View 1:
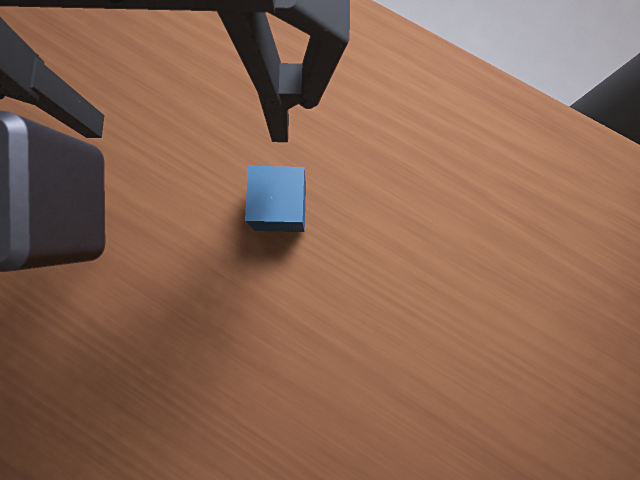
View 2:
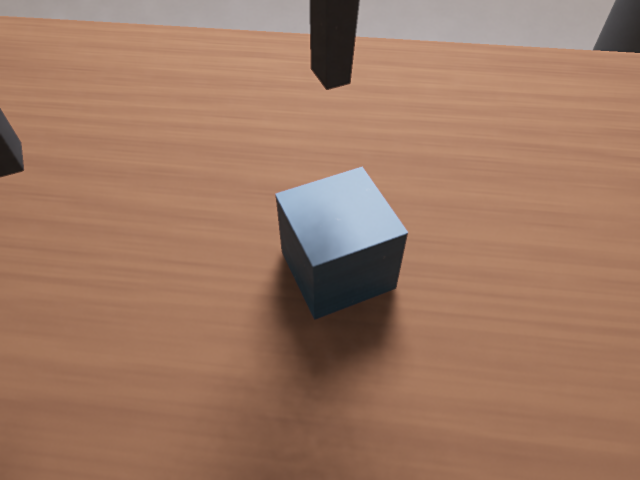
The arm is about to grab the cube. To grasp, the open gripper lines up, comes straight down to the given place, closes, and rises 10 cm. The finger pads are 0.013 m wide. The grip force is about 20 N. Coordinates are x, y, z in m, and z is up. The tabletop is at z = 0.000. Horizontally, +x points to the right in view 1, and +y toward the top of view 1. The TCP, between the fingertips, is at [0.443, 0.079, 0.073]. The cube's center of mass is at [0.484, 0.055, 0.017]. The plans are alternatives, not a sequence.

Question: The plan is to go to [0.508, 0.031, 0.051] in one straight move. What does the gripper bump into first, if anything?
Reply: Nothing

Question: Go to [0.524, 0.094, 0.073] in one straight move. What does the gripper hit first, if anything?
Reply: Nothing

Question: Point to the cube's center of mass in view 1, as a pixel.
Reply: [278, 200]

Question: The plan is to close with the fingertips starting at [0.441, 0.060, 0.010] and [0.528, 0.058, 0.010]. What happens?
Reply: It's held firmly, and lifts cleanly.

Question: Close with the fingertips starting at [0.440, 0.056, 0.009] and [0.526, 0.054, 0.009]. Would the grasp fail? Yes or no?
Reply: No

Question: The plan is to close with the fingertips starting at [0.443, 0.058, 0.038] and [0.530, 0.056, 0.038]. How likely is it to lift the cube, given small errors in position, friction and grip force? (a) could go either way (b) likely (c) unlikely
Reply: c
